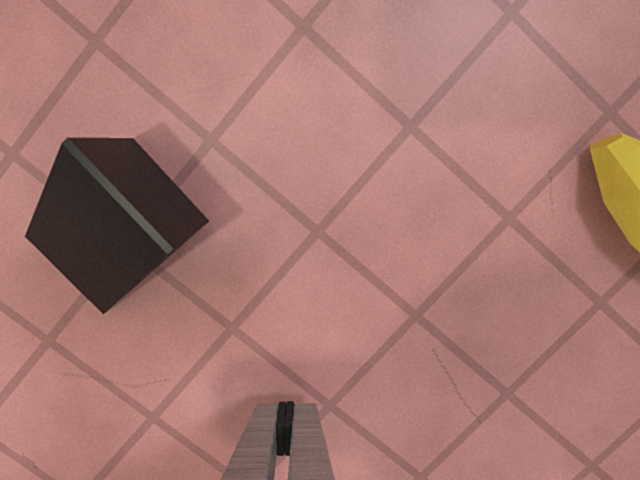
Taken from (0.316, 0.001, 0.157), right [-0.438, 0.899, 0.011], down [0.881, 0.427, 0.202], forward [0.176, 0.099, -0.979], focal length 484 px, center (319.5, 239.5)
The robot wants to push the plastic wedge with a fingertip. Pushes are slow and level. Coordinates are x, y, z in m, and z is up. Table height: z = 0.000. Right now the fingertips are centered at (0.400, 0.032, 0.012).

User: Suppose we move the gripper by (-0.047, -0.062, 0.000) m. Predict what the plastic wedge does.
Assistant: It slides, and turns counterclockwise by about 35° (seen from above).

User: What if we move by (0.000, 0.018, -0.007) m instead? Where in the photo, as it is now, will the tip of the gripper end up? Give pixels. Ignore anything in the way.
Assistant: (335, 425)
